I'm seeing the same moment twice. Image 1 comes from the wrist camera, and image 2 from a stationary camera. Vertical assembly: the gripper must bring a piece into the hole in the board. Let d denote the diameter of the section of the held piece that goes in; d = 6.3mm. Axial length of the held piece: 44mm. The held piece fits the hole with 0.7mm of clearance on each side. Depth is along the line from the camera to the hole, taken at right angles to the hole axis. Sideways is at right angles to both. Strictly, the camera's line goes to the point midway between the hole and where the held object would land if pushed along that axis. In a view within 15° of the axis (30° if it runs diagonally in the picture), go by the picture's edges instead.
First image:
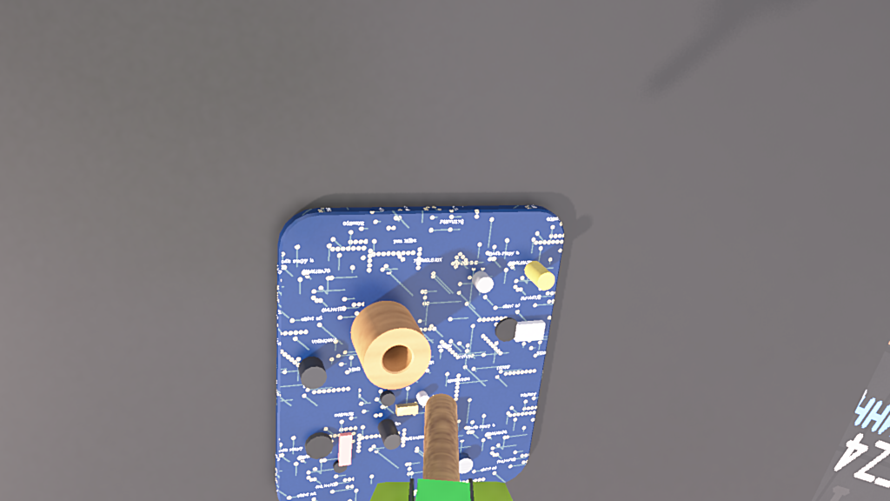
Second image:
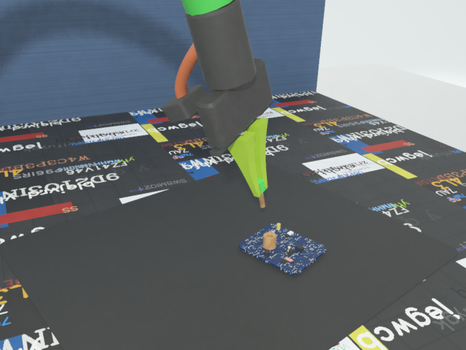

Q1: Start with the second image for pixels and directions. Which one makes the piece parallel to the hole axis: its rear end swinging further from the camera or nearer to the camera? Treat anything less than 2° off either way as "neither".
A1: Further
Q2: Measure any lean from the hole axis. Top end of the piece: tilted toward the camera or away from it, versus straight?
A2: Toward
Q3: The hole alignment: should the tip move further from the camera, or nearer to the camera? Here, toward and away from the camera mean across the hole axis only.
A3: Nearer
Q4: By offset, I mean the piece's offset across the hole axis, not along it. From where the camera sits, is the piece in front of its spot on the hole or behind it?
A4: behind
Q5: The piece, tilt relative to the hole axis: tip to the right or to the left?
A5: Right
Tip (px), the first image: (441, 407)
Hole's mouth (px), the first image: (397, 359)
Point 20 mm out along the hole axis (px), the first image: (420, 403)
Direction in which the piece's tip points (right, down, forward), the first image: [-0.01, -0.39, 0.92]
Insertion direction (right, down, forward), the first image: [-0.31, -0.37, 0.87]
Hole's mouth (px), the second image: (270, 235)
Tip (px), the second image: (262, 206)
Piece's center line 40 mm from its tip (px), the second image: (259, 182)
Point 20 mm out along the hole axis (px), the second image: (271, 222)
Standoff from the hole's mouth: 40 mm
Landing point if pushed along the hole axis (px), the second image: (261, 233)
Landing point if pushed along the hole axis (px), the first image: (390, 315)
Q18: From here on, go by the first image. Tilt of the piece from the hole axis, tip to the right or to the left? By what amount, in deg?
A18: Right, 16°
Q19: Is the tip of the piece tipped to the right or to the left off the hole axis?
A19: Right
